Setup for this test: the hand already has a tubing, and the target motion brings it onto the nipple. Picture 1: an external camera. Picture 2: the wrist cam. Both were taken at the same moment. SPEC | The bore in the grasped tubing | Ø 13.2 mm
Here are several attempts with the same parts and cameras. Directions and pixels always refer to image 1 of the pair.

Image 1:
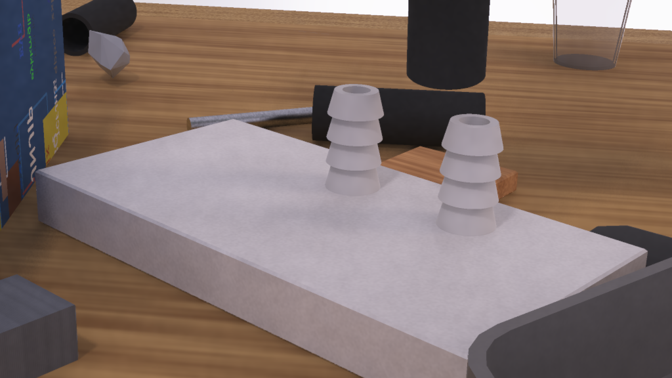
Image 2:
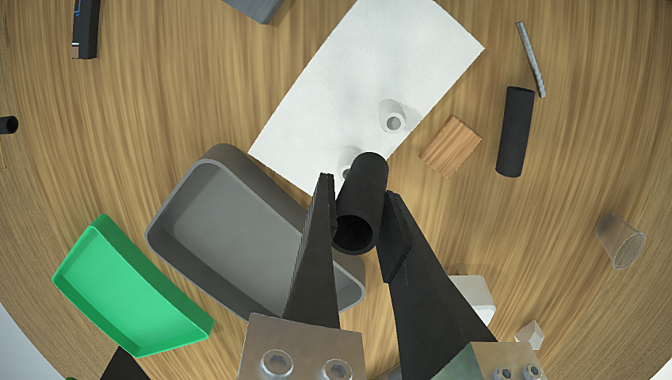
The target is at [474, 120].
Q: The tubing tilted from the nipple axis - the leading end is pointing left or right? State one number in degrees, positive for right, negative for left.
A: 1

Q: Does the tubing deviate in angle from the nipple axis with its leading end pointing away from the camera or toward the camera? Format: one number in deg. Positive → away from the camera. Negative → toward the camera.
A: 8

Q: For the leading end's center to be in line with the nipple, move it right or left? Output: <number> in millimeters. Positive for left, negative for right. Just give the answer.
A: -6.6

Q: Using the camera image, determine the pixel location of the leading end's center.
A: [445, 74]

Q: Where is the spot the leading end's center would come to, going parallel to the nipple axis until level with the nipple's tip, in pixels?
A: [443, 106]

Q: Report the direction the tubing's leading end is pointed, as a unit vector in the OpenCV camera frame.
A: [0.01, 0.88, 0.48]

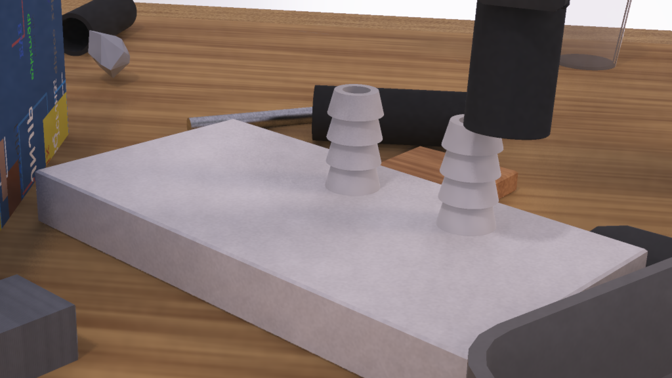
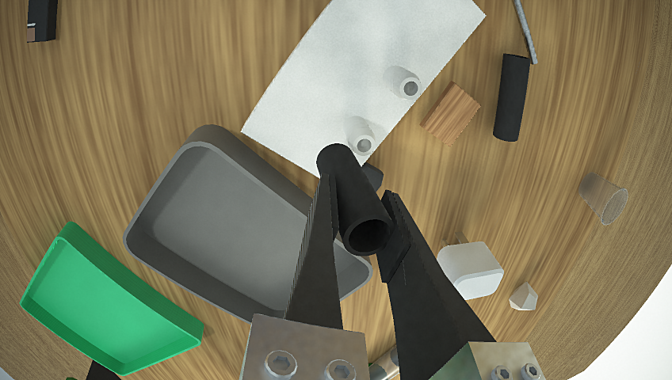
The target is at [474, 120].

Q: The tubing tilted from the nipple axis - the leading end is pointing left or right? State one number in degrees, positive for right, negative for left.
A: -2

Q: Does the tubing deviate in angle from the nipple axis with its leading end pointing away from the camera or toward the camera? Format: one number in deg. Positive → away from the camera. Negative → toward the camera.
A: -6

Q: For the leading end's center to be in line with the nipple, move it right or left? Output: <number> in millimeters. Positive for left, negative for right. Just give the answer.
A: 6.4

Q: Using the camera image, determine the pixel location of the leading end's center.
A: [506, 130]

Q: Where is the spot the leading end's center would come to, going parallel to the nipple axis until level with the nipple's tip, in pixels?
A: [505, 141]

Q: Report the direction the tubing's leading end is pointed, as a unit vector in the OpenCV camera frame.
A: [-0.08, 0.96, 0.26]

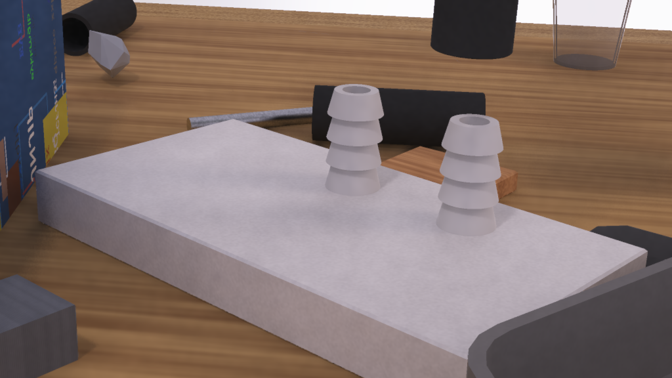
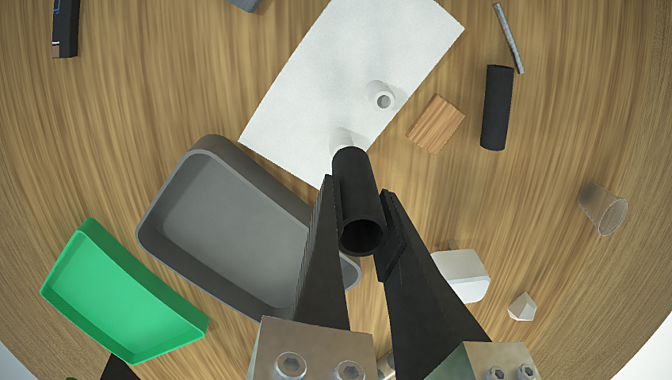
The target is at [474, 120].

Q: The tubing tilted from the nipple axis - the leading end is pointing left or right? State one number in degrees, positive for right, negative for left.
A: -1

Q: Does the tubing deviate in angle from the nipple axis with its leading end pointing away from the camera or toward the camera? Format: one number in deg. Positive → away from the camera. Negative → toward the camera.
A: 1

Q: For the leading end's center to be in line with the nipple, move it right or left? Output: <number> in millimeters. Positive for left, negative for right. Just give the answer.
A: -1.8

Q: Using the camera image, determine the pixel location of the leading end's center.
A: [471, 49]

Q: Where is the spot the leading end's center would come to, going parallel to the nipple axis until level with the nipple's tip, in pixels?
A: [465, 116]

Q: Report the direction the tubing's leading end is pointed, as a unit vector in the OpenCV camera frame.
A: [-0.06, 0.93, 0.36]

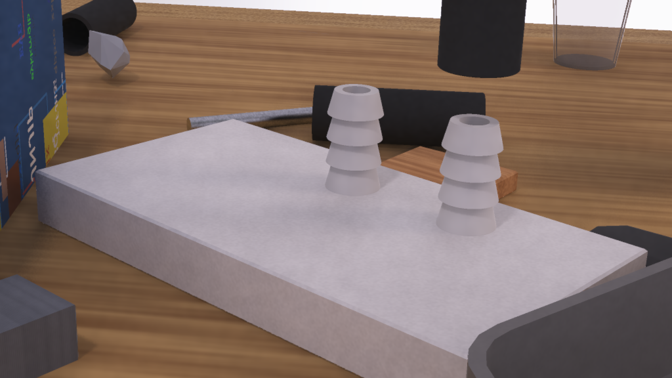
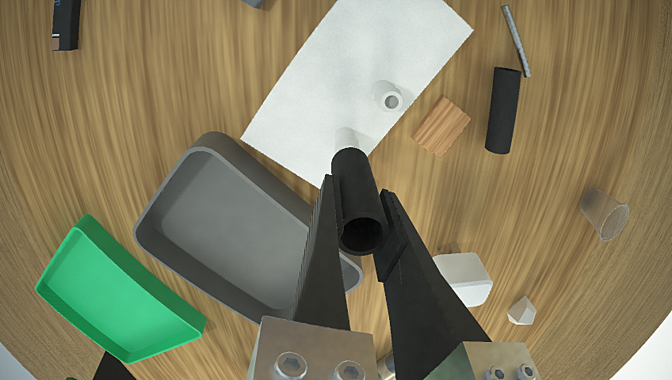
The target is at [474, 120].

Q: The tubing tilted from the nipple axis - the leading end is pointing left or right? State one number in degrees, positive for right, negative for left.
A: 0

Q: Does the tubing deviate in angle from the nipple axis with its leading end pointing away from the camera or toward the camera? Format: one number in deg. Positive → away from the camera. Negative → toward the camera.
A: 0

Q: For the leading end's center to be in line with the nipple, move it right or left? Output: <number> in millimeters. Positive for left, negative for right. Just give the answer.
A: -0.1

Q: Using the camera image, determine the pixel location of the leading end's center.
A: [478, 68]

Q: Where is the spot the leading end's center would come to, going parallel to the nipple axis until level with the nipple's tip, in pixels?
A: [474, 120]

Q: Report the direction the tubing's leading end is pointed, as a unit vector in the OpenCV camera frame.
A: [-0.03, 0.94, 0.35]

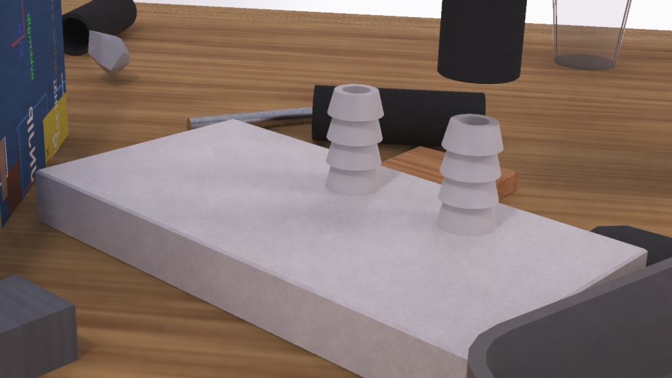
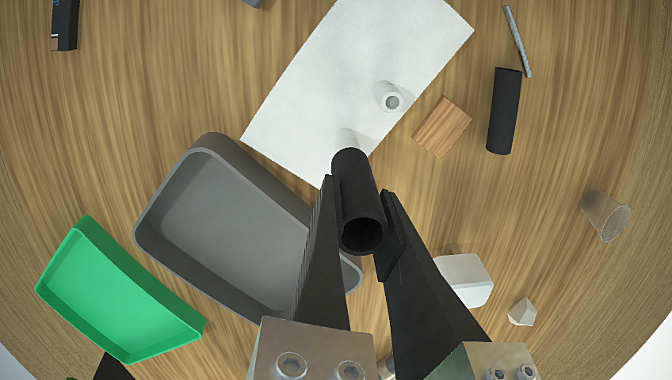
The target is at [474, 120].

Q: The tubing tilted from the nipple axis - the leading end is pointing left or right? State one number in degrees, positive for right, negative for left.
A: 0

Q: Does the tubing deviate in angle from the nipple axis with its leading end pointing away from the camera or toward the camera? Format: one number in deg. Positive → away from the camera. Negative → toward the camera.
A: 0

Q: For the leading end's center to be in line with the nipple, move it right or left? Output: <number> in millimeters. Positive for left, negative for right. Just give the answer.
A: 0.0

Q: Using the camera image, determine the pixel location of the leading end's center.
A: [478, 73]

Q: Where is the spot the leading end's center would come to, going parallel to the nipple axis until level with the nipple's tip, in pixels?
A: [474, 120]

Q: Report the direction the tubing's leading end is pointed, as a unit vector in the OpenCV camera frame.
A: [-0.03, 0.94, 0.35]

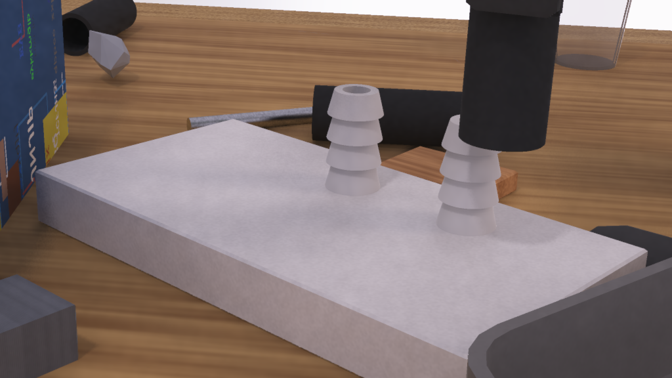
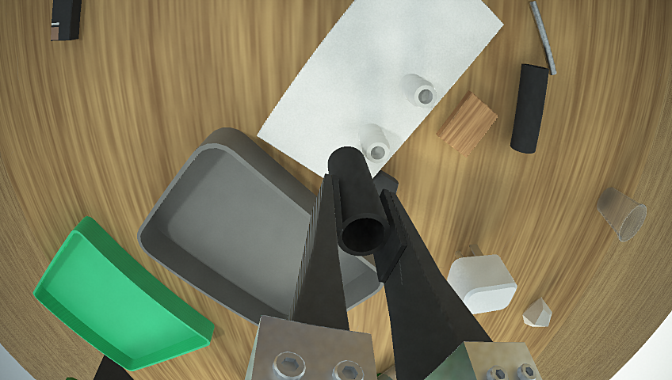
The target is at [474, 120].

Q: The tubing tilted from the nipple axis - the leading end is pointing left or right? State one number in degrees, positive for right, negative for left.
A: -1

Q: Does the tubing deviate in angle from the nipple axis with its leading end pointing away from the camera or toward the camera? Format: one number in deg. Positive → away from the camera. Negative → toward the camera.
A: -2

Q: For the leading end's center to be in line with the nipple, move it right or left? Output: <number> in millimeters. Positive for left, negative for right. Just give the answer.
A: 5.6

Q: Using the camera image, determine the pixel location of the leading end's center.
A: [501, 140]

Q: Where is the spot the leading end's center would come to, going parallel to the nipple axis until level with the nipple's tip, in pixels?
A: [501, 142]

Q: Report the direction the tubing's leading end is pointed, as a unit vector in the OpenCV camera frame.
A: [-0.05, 0.95, 0.31]
